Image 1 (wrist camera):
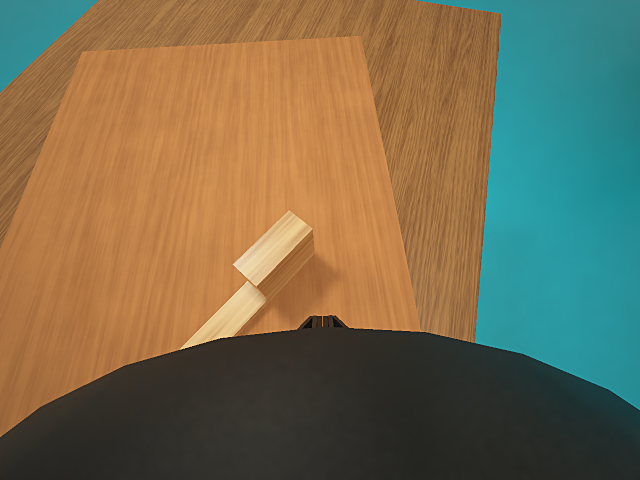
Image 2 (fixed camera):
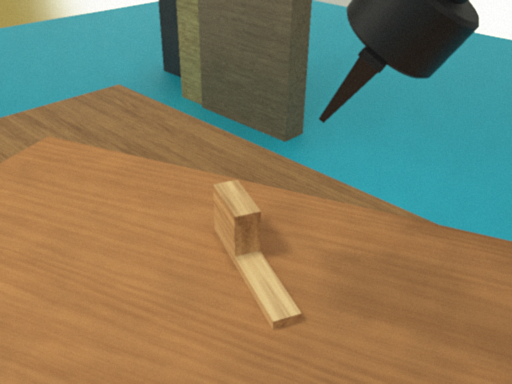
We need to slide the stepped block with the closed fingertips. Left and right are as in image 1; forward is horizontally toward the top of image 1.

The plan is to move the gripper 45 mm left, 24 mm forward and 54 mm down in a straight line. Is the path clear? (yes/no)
yes
